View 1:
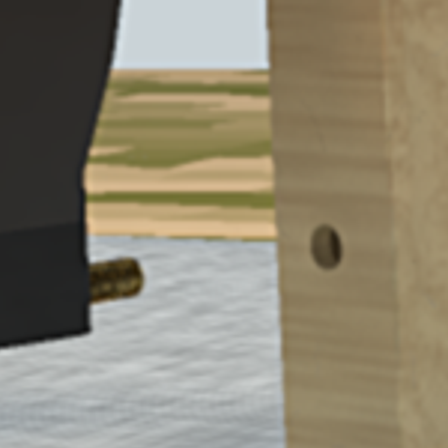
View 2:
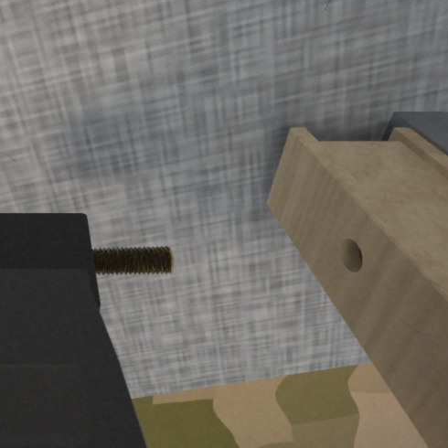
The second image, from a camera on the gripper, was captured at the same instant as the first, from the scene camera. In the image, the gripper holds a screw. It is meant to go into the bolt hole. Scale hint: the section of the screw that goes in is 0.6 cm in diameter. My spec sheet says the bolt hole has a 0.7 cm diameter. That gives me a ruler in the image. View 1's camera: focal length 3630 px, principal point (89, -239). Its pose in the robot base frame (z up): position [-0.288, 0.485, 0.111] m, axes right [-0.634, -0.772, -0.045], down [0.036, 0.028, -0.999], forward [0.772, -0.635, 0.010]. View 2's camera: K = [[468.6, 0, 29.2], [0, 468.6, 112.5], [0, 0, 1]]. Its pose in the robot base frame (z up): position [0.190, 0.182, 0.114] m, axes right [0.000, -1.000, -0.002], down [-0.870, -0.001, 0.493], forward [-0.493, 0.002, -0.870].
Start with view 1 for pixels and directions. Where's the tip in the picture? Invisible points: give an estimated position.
(131, 277)
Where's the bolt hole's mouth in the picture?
(326, 247)
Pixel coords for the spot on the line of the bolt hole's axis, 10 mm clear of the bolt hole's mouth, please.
(276, 255)
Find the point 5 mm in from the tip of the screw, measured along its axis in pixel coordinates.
(105, 281)
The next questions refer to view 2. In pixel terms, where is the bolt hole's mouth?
(351, 255)
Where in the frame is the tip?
(170, 259)
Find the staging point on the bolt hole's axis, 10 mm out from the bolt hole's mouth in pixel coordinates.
(304, 255)
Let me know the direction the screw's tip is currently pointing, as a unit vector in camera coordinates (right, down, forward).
[1.00, -0.03, -0.03]
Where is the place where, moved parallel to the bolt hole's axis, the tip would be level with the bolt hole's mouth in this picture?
(350, 260)
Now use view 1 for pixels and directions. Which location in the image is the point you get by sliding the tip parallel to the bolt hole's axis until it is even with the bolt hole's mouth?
(331, 246)
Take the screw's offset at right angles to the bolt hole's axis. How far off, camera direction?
1.2 mm too close to the camera.
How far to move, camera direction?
1.2 mm away from the camera.
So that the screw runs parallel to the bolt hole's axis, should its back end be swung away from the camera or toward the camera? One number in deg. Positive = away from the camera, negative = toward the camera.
2.3
